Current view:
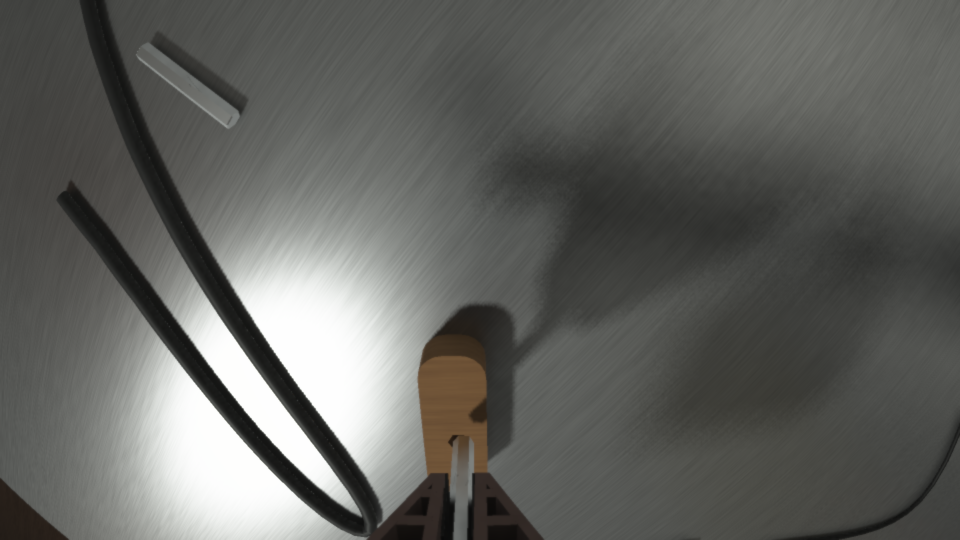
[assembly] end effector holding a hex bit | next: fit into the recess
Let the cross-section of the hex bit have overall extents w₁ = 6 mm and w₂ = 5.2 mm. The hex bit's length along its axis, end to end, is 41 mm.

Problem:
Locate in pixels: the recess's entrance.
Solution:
(458, 442)
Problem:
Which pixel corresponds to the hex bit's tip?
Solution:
(463, 441)
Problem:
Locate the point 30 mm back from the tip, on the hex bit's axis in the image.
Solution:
(460, 519)
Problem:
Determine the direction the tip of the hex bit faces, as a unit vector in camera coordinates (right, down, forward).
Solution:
[0.00, -0.33, 0.94]
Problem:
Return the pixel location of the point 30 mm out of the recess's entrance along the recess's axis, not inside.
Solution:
(455, 514)
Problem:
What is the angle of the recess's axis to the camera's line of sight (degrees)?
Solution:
40°
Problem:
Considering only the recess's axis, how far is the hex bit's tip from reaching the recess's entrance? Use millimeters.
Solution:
6.2 mm
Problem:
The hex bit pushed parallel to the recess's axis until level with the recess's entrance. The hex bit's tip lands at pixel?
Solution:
(464, 428)
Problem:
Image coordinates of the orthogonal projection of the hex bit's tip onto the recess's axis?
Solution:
(458, 455)
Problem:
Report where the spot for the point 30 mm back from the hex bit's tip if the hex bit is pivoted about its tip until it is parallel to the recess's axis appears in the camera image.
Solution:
(460, 519)
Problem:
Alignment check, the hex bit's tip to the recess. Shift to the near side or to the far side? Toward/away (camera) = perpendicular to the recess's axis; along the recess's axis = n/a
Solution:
far side
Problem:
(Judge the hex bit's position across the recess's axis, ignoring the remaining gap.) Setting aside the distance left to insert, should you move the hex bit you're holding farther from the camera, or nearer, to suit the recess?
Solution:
Farther
